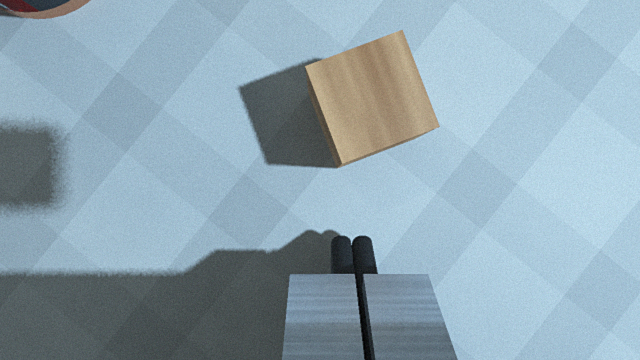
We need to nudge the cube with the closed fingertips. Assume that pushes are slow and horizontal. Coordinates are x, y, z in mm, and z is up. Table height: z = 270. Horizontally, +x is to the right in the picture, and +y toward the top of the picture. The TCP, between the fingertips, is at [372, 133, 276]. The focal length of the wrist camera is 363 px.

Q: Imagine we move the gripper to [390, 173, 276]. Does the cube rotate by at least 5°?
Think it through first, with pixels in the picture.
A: The push goes from [350, 259] to [406, 133].
In the picture, it goes mostly up.
The center of mass is at [365, 107]. Projected to the push's height, it's at [362, 112].
The push's line passes right of the center of mass.
Pushing up, right of the center of mass, turns it counterclockwise.
Answer: Yes.

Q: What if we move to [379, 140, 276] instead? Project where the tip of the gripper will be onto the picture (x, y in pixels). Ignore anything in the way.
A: [374, 238]
